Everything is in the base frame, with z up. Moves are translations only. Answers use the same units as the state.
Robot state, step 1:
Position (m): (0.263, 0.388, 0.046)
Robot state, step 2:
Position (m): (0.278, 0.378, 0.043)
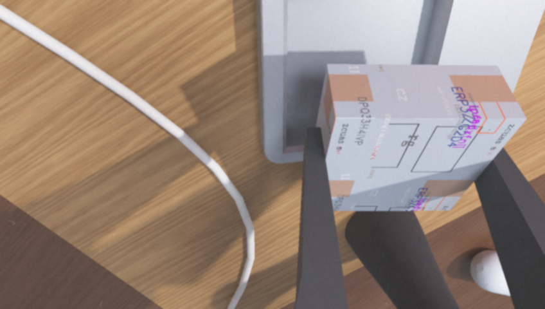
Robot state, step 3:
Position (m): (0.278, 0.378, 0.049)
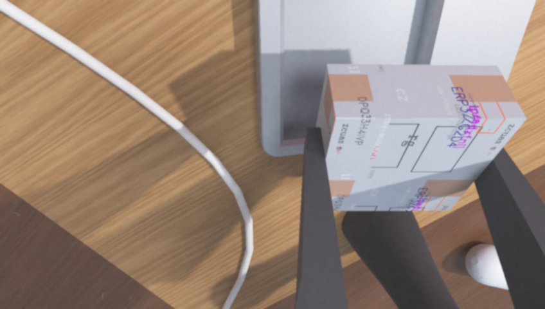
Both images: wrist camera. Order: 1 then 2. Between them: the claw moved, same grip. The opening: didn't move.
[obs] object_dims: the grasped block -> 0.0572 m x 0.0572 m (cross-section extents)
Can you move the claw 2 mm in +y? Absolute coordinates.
(0.278, 0.380, 0.049)
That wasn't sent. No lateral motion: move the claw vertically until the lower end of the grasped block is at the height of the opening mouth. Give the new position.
(0.278, 0.378, 0.025)
